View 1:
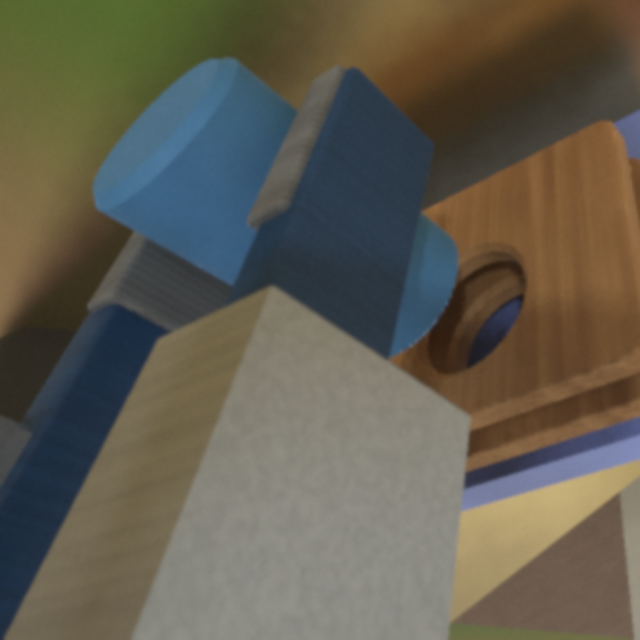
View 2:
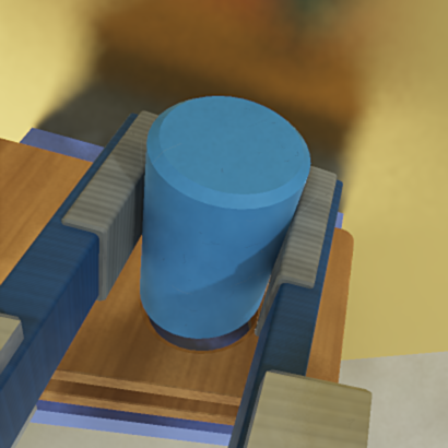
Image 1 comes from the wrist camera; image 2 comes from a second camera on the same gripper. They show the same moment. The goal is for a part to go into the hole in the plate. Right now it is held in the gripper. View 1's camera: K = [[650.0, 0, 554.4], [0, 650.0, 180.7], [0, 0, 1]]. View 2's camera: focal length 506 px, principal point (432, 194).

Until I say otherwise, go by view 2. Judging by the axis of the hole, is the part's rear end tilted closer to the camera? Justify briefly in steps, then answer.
If it were straight, the part would be seen about 32° from end-on
It's seen about 30° from end-on
Its rear end leans 32 - 30 = 2° closer to the camera, so its leading end points farther from the camera
Answer: yes
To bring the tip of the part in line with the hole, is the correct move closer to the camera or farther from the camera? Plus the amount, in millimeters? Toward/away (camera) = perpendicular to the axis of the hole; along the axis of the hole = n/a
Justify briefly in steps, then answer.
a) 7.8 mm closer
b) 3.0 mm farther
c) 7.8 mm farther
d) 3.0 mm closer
View 2: leading end at (204, 288), hole at (207, 298)
View 1: leading end at (407, 295), hole at (464, 305)
Let g be the gap along the axis, d the offset away from view 2's camera, and s the offset to the right in view 2
s ≈ -1.4 mm
In view 2 it looks 2.6 mm out along the axis: 0.51 g + 0.86 d + 0.01 s = 2.6
In view 1 it looks 11.2 mm out along the axis: 0.79 g + 0.48 d - 0.38 s = 11.2
Solving: g = 18.2 mm, d = -7.8 mm
Answer: c
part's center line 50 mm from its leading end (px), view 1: (207, 158)
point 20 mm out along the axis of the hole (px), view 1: (409, 262)
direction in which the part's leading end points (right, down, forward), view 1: [0.55, 0.58, 0.61]
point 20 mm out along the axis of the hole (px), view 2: (216, 263)
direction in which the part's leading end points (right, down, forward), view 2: [-0.41, 0.63, 0.66]
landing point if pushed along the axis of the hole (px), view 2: (196, 320)
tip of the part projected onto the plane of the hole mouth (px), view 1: (459, 335)
